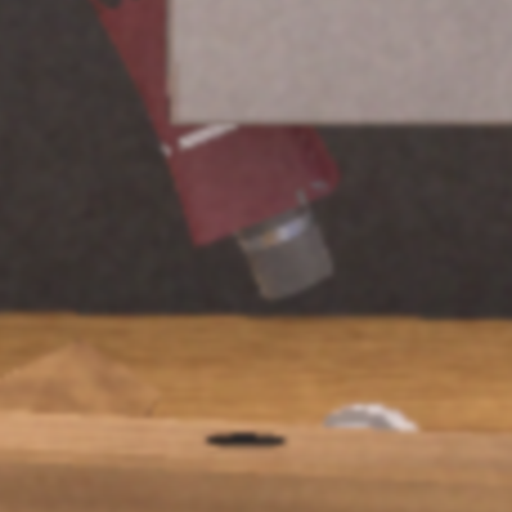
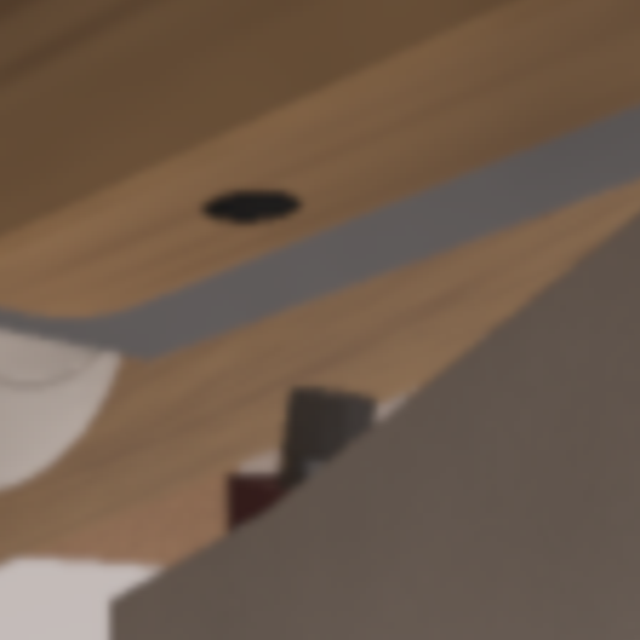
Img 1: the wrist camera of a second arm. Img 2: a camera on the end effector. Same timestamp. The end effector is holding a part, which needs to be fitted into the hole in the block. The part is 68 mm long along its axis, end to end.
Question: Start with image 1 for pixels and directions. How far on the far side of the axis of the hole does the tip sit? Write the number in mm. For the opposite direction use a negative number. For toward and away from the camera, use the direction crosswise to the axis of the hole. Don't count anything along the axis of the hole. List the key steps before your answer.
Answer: Image 1: tip at (300, 284), hole at (245, 440)
Image 2: tip at (333, 393), hole at (251, 206)
Let g be the gap along the axis, d the offset away from image 1's camera, and s the offset to the right in image 1
s ≈ 4.6 mm
In image 1 it looks 13.2 mm out along the axis: 0.98 g + 0.19 d = 13.2
In image 2 it looks 5.2 mm across the axis (right is positive): -0.83 d + 0.56 s = 5.2
Solving: g = 14.1 mm, d = -3.2 mm
So: -3.2
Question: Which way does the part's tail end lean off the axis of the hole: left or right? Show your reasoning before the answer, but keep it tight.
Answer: Tip at (300, 284)
10 mm back along its center line: (253, 172)
If it were straight, that would be at (301, 162)
The difference has a component of 48.4 px left
At about 12.08 px/mm, that's 48.4 / 12.08 = 4.0 mm
Its tail end leans asin(4.0 / 10) = 24° that way, so its tip points right
So: left
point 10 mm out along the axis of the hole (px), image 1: (246, 326)
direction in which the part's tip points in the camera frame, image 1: [0.38, 0.85, 0.36]
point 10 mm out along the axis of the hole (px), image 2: (257, 347)
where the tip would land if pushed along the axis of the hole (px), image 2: (324, 192)
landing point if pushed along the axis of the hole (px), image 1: (297, 448)
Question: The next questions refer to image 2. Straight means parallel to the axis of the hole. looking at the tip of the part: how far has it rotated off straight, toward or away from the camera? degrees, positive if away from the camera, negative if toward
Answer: -21°
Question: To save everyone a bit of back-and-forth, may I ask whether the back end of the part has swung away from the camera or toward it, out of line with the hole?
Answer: Away
